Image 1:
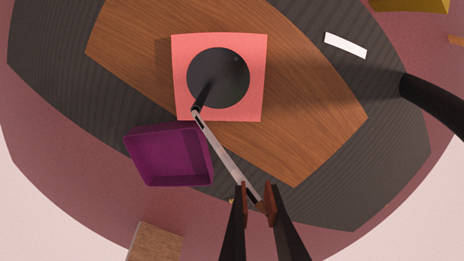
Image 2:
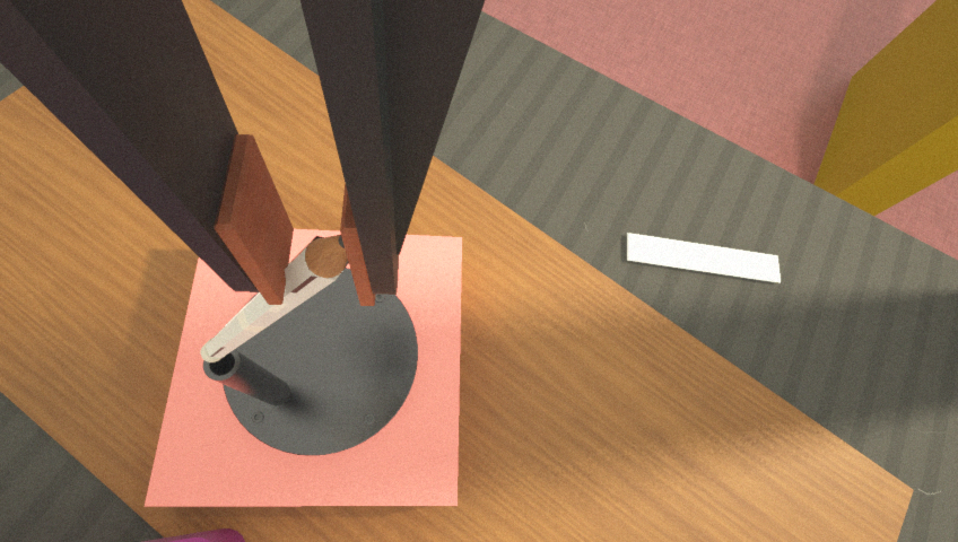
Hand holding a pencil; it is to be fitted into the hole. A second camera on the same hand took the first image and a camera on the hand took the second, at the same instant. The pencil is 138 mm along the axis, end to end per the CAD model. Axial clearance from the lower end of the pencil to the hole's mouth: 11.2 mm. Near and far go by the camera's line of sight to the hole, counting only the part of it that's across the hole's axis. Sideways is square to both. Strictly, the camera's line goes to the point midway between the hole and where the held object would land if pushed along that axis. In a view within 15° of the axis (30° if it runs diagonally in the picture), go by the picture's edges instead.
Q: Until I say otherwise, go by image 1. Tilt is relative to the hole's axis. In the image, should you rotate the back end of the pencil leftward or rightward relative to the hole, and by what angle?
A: Leftward, 26°
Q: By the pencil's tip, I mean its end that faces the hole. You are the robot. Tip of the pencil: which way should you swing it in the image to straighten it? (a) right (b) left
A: a
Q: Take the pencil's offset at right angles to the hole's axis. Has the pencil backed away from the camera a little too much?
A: No
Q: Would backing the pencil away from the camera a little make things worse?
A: No
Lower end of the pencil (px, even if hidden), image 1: (194, 112)
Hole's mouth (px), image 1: (195, 110)
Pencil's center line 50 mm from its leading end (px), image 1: (209, 136)
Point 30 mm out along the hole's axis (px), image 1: (190, 121)
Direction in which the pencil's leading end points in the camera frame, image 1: [-0.46, -0.49, 0.74]
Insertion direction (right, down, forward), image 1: [0.00, -0.48, 0.88]
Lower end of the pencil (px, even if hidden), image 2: (211, 352)
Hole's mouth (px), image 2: (221, 362)
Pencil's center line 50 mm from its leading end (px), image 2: (237, 331)
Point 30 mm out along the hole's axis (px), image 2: (186, 344)
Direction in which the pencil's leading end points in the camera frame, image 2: [-0.55, 0.24, 0.80]
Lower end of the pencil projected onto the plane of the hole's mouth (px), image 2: (223, 358)
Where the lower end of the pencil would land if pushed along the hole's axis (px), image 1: (195, 108)
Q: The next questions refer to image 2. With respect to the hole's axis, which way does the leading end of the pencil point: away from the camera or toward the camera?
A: Away
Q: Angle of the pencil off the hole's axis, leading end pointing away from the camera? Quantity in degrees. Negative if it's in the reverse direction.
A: +26
